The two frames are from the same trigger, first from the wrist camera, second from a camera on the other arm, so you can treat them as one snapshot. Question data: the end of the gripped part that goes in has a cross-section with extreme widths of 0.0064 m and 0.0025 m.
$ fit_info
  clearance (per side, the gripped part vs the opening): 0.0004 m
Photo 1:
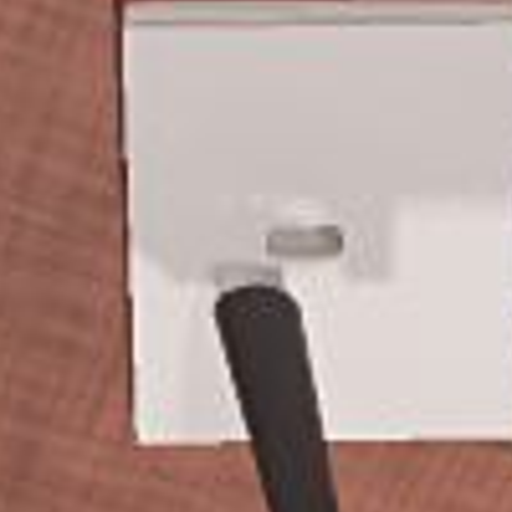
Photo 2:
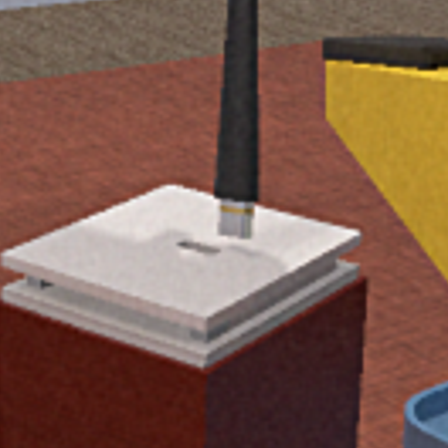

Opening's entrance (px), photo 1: (304, 242)
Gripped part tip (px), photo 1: (248, 273)
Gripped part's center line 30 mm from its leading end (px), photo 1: (300, 493)
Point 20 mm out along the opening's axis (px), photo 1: (312, 340)
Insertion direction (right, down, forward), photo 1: [-0.01, -0.38, 0.92]
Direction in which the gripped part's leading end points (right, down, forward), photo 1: [-0.15, -0.55, 0.82]
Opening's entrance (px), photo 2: (198, 247)
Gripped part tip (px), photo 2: (235, 236)
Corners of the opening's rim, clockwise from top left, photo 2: (174, 245), (186, 239), (223, 249), (211, 255)
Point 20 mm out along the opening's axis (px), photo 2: (202, 126)
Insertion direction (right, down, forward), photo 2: [-0.03, 0.99, 0.17]
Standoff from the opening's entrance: 2.6 mm
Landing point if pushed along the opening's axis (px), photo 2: (234, 251)
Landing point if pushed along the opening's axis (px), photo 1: (248, 261)
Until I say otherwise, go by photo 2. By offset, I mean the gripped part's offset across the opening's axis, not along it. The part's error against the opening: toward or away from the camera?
Toward
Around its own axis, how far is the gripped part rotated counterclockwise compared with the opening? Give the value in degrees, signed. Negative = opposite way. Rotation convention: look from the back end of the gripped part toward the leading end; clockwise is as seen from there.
-17
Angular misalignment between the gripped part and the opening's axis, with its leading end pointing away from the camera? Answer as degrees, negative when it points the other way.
-14
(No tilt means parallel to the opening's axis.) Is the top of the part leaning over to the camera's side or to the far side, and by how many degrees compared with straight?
To the far side, 14 degrees.
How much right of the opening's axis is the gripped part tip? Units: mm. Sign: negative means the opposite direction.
5.6
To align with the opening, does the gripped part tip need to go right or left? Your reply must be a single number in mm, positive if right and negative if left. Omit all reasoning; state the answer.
-5.6
